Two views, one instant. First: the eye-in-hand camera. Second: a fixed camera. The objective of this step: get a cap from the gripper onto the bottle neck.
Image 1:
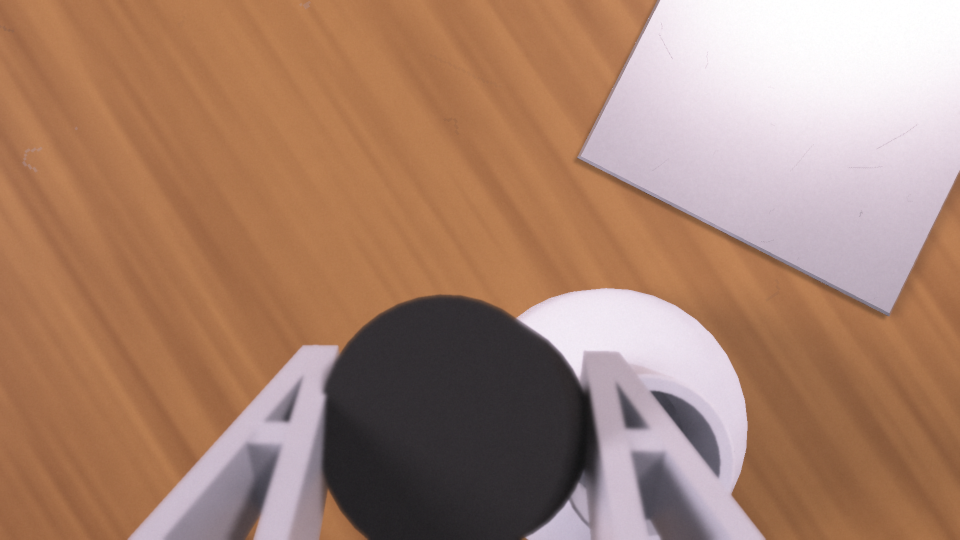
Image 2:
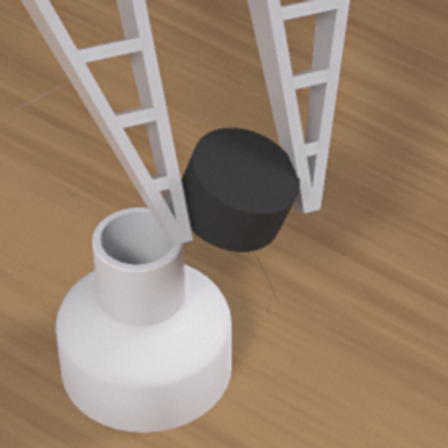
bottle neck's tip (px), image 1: (648, 462)
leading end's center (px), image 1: (476, 428)
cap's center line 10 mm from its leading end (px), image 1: (449, 426)
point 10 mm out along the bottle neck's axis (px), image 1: (667, 480)
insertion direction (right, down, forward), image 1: [0.00, 0.04, 1.00]
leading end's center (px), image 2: (228, 209)
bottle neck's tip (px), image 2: (137, 238)
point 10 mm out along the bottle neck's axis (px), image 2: (135, 206)
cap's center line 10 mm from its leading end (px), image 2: (241, 180)
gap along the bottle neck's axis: 6.7 mm
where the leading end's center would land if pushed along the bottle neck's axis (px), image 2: (228, 231)
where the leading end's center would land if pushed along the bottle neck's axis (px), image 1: (476, 420)

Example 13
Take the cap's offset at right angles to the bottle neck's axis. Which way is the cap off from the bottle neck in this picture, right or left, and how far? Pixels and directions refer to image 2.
Right, 20.9 mm

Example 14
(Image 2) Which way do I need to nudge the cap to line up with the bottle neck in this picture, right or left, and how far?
Left, 20.9 mm

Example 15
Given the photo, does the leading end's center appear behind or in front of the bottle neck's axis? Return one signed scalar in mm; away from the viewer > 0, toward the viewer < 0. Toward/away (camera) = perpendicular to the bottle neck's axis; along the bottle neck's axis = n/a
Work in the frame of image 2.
1.3

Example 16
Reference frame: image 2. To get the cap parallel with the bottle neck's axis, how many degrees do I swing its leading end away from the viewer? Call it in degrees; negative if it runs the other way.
-5

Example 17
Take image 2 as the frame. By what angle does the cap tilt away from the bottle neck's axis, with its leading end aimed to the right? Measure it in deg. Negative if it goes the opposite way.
-18

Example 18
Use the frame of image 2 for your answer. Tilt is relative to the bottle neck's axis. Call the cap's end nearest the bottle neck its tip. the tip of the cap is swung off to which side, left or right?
left

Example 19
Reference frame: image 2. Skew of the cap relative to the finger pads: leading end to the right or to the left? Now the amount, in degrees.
left, 16°
